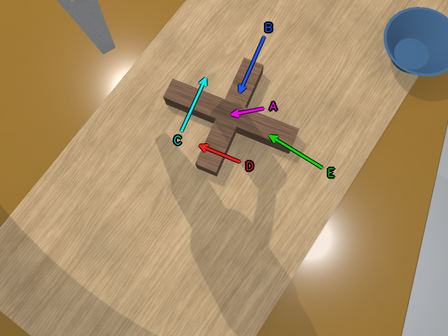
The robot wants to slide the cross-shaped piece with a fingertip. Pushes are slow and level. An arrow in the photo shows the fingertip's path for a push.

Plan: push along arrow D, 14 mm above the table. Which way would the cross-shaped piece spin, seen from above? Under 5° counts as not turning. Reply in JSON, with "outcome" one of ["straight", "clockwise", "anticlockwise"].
{"outcome": "clockwise"}
